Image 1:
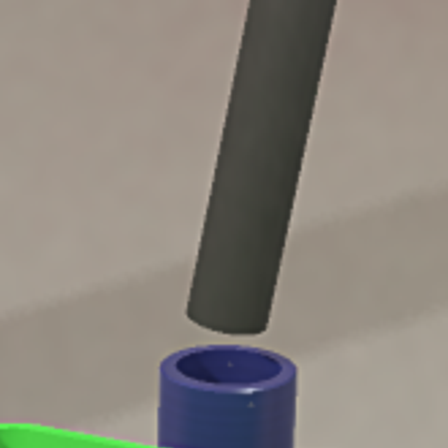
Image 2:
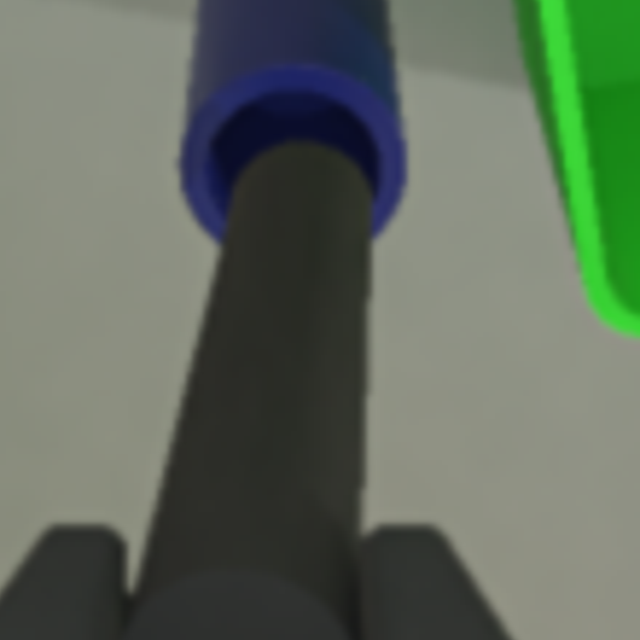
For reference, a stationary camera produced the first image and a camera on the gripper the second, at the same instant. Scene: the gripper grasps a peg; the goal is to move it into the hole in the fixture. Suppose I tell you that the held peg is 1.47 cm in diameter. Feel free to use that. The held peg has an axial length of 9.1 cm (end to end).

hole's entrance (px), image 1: (228,366)
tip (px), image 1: (226,319)
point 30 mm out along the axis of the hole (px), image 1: (235,204)
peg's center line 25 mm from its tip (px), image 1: (254,186)
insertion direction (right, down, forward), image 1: [-0.05, 0.97, 0.22]
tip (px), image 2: (302,210)
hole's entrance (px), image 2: (293,170)
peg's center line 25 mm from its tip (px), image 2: (290,295)
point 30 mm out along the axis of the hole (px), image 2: (293,310)
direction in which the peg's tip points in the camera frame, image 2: [0.05, -0.23, 0.97]
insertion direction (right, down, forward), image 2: [0.00, -0.38, 0.92]
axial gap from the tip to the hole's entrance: 9.1 mm
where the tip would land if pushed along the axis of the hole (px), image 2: (302,172)
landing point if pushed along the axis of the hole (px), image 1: (224,367)
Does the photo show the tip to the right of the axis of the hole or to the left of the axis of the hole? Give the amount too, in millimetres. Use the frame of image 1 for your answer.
0.7 mm left
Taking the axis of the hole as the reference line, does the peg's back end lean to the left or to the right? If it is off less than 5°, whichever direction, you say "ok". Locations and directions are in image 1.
right
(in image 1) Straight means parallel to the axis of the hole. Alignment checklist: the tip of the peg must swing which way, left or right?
right
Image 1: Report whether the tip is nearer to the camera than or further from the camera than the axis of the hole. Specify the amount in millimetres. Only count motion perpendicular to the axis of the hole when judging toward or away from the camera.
0.6 mm nearer
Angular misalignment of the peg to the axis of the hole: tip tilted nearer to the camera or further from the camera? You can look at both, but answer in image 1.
further
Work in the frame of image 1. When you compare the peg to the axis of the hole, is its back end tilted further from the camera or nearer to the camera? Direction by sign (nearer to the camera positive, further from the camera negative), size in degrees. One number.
2.7
